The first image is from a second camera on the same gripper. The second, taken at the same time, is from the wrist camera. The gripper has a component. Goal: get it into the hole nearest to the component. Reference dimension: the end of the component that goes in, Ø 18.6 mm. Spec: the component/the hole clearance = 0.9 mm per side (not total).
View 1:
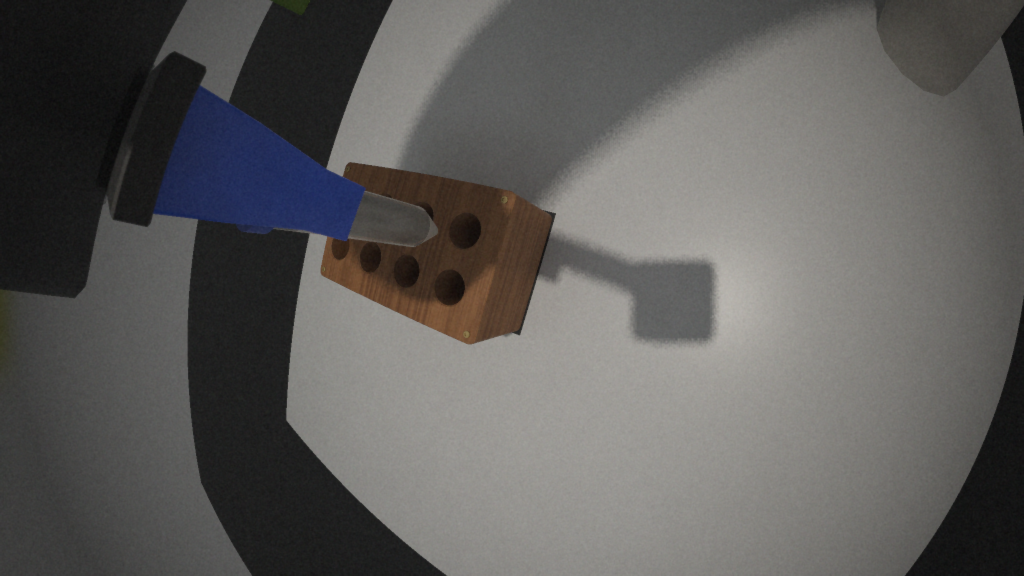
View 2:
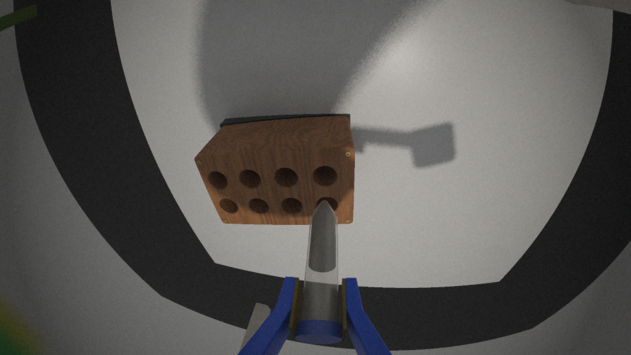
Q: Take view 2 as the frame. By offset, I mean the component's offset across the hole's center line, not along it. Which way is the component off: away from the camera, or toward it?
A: away

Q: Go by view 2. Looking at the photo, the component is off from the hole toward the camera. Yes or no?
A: No

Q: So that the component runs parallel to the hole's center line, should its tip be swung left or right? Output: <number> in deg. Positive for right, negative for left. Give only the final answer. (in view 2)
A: 0
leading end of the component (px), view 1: (434, 231)
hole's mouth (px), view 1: (463, 230)
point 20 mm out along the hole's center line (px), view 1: (443, 225)
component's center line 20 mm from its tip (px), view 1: (408, 225)
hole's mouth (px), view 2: (324, 176)
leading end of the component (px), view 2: (324, 202)
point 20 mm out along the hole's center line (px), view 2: (324, 192)
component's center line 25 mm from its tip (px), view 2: (323, 228)
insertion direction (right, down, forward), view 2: [0.05, -0.59, 0.80]
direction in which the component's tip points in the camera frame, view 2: [0.05, -0.59, 0.80]
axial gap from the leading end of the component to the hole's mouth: 27 mm
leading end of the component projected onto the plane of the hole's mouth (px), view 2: (325, 180)
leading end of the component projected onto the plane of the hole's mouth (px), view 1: (462, 237)

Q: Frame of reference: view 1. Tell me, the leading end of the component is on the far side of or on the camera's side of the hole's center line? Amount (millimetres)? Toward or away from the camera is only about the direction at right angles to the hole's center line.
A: 0 mm
